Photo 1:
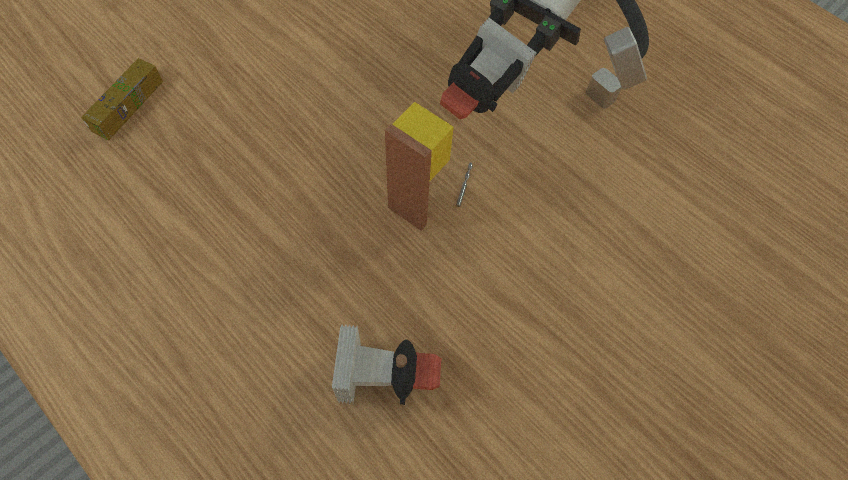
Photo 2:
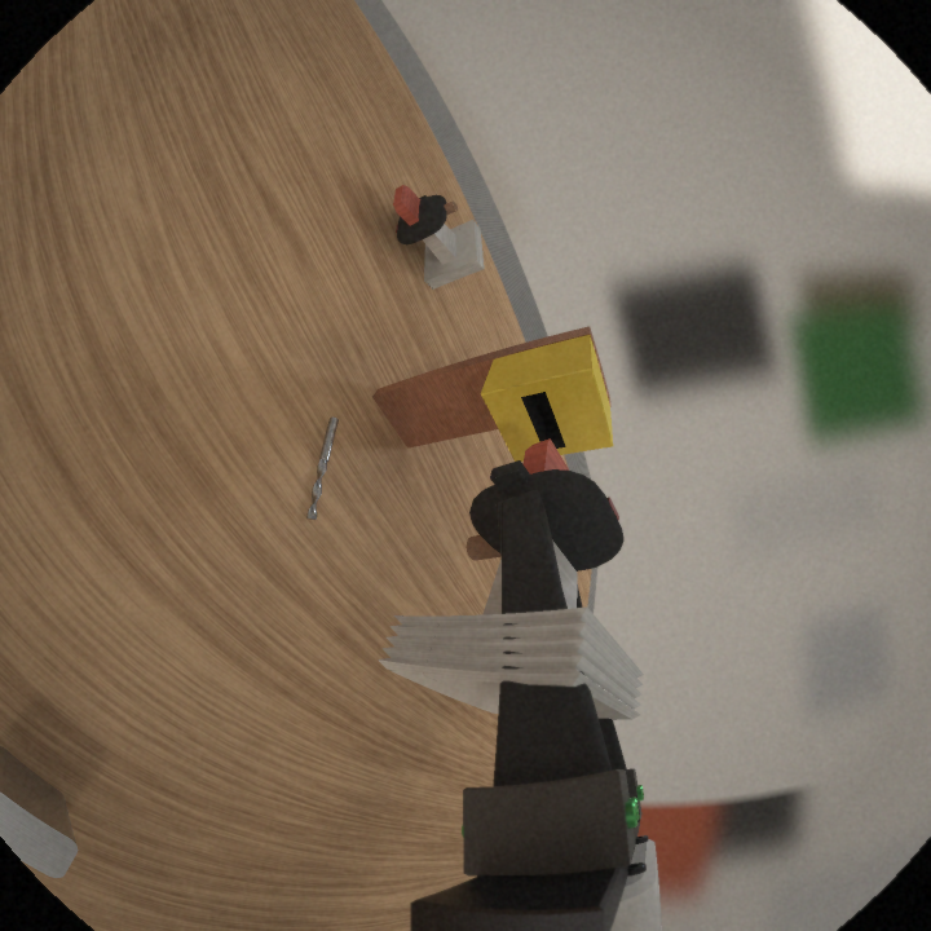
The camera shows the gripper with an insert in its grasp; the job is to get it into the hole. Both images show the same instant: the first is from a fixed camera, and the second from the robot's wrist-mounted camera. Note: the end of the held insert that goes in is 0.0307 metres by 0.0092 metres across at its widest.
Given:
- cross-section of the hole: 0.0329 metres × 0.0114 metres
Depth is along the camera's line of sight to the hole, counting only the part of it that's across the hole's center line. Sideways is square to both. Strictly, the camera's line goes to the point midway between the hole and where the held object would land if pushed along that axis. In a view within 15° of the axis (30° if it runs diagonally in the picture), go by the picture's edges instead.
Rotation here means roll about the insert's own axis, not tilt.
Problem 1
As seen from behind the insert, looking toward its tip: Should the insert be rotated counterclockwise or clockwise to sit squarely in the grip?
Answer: clockwise
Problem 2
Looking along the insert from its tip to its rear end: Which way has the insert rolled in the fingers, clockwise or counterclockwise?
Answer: clockwise
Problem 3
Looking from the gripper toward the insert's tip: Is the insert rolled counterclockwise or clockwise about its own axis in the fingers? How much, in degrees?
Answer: 9° counterclockwise
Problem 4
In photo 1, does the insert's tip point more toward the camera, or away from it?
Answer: toward
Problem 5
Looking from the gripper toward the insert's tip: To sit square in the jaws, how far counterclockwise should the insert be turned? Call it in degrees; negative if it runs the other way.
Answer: -9
